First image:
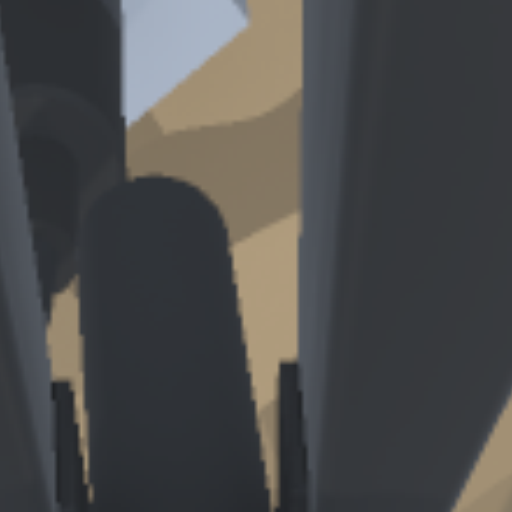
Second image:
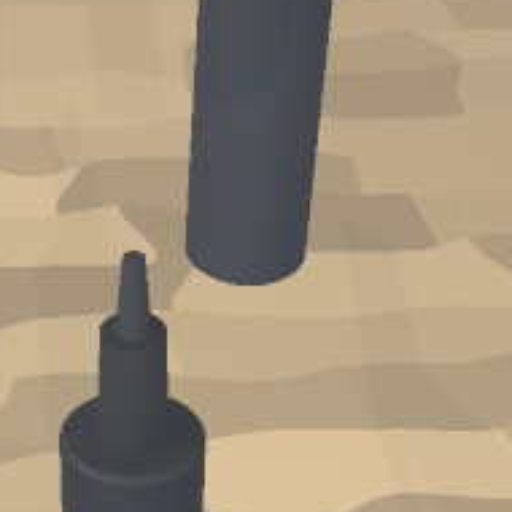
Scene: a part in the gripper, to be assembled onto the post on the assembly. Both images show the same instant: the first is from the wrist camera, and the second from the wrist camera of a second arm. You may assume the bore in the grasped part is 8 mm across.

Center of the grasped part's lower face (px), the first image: [152, 249]
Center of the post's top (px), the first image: [35, 320]
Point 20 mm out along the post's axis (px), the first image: [33, 491]
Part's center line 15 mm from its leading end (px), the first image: [165, 374]
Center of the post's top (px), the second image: [133, 257]
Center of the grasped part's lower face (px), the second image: [245, 252]
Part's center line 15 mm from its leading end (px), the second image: [257, 100]
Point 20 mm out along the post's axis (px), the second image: [135, 48]
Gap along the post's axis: 0.3 mm
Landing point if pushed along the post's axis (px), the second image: [244, 254]
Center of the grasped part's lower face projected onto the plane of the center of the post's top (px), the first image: [151, 246]

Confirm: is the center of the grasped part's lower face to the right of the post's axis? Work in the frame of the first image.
Yes

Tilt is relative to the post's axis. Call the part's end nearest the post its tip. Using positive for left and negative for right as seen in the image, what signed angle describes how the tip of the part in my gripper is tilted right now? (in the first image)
2°

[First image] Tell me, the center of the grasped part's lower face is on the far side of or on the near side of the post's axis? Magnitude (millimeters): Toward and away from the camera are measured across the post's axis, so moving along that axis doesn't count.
5.2 mm to the near side

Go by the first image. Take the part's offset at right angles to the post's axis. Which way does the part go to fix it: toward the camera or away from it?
Away from the camera, 5.2 mm.
